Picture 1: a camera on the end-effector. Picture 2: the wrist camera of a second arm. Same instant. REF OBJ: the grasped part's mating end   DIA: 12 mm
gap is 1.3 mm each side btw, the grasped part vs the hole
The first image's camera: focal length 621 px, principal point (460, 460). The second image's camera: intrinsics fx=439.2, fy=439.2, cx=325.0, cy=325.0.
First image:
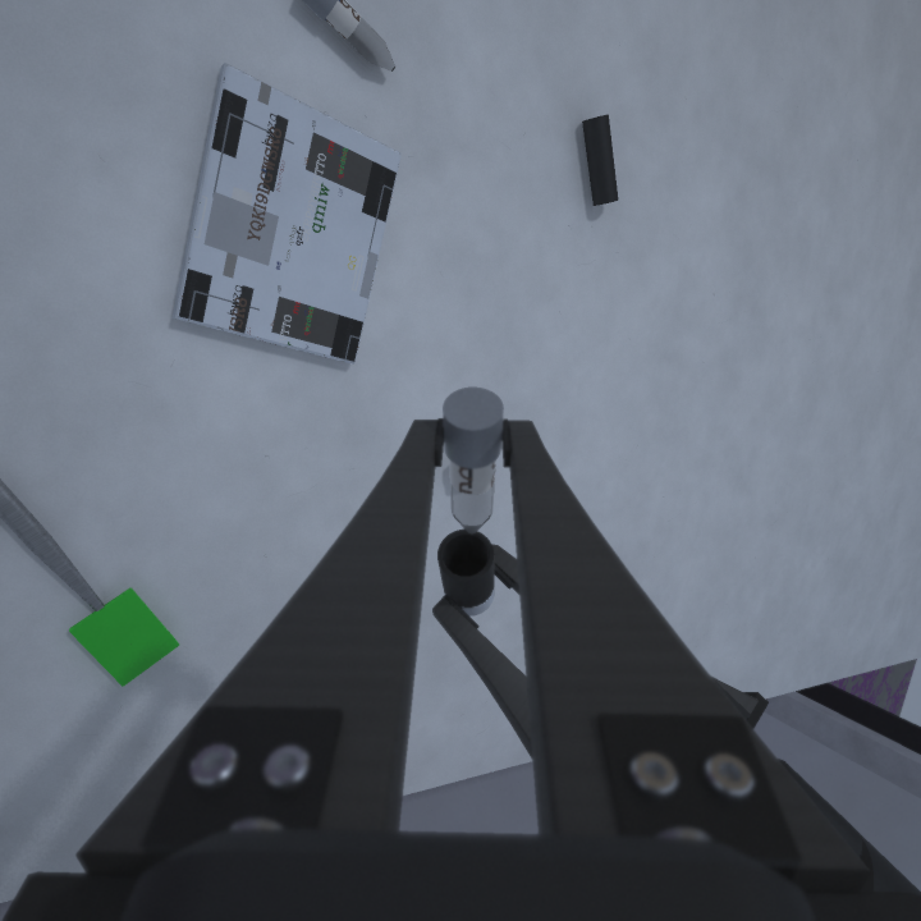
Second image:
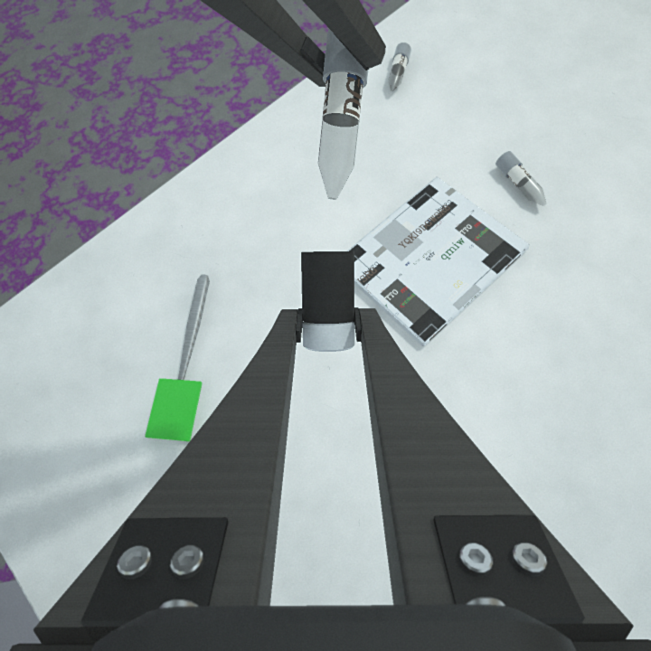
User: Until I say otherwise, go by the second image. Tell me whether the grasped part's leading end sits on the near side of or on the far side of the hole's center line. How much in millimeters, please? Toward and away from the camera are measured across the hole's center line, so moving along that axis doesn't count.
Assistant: Near side, 2.0 mm
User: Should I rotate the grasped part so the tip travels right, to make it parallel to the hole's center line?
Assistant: Yes
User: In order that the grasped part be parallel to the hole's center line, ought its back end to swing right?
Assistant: No
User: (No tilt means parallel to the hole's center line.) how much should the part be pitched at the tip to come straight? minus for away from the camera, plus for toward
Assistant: -2.8°
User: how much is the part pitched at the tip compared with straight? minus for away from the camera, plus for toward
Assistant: +2.8°
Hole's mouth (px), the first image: (465, 554)
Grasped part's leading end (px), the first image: (471, 529)
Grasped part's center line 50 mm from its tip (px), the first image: (473, 411)
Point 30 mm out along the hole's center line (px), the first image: (460, 509)
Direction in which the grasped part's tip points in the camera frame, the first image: [0.01, 0.65, 0.76]
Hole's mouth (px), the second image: (327, 251)
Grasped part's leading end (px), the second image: (332, 198)
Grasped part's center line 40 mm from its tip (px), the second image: (345, 72)
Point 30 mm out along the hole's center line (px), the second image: (326, 160)
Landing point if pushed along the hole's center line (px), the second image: (332, 251)
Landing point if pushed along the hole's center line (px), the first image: (473, 554)
